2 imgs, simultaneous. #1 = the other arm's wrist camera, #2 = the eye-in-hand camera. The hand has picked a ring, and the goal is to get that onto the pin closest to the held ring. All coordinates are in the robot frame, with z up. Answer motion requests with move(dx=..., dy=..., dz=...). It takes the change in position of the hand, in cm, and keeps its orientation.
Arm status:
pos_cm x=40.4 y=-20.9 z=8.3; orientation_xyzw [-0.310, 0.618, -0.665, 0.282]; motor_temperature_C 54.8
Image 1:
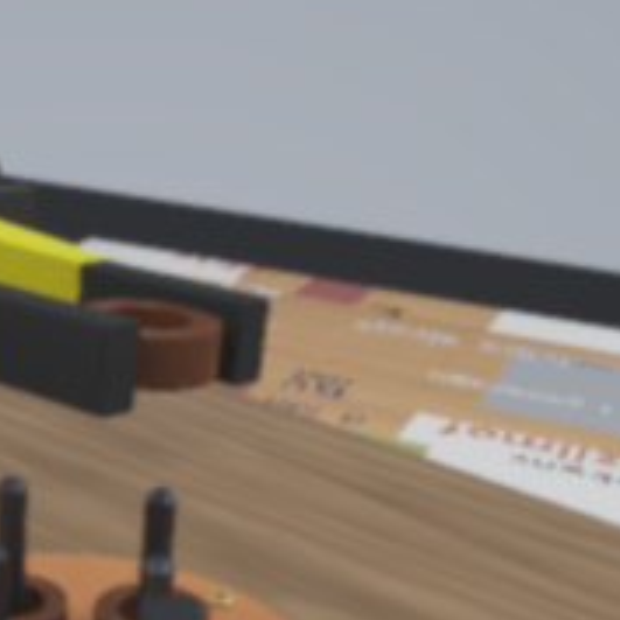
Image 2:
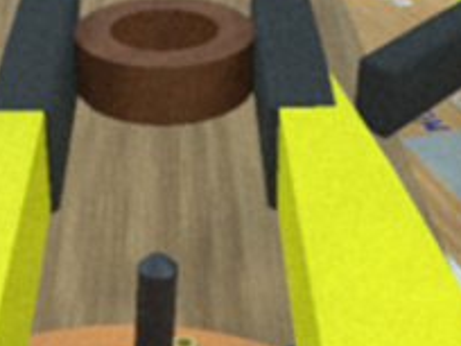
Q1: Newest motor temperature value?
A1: 54.8 C
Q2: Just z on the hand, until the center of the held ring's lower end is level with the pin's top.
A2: move(dx=0.0, dy=0.0, dz=-3.3)
